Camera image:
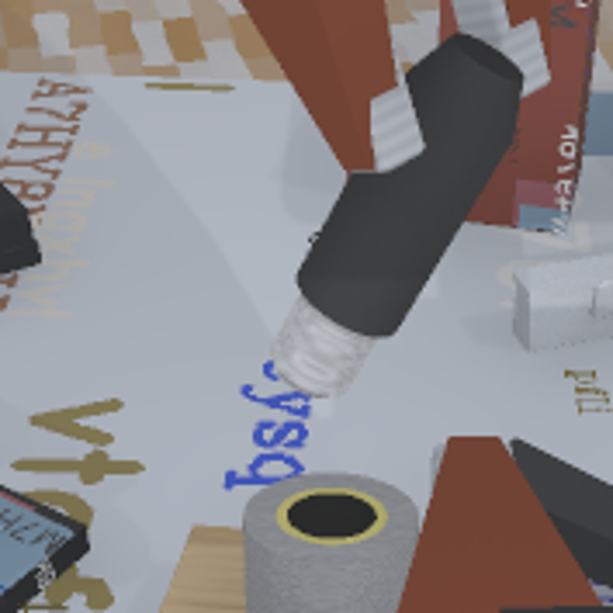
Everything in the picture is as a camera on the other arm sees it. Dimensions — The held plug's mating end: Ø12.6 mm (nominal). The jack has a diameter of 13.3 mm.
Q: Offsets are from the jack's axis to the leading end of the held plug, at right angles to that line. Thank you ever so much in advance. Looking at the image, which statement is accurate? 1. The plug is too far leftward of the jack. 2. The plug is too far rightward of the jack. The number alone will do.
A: 1
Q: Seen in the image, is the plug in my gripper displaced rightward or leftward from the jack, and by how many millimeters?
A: Leftward, 4.2 mm
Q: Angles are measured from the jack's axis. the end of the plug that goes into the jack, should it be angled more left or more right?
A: right
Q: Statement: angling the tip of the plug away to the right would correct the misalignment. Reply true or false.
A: true
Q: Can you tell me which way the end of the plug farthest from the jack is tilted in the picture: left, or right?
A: Right
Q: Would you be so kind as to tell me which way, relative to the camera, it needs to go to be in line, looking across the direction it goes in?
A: Toward the camera
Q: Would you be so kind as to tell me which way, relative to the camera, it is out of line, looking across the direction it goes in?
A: Away from the camera
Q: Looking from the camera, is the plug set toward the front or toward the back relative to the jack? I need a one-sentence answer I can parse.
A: It is set toward the back.
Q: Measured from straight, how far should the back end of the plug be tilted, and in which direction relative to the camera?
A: 6.8°, away from the camera
